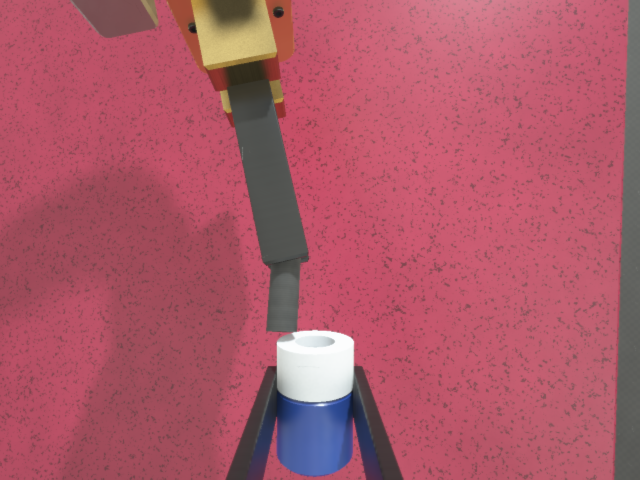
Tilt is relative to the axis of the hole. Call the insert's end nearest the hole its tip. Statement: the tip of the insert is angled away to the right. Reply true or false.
false

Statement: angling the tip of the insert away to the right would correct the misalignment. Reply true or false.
true

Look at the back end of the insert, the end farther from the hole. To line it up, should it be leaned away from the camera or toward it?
Toward it

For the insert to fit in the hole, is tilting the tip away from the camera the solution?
Yes

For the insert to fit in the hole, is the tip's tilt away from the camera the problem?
No

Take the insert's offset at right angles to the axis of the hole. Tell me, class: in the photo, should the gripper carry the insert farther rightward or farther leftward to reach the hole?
It should carry it farther rightward.

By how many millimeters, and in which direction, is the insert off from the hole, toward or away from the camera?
2.3 mm away from the camera

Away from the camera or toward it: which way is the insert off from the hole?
away
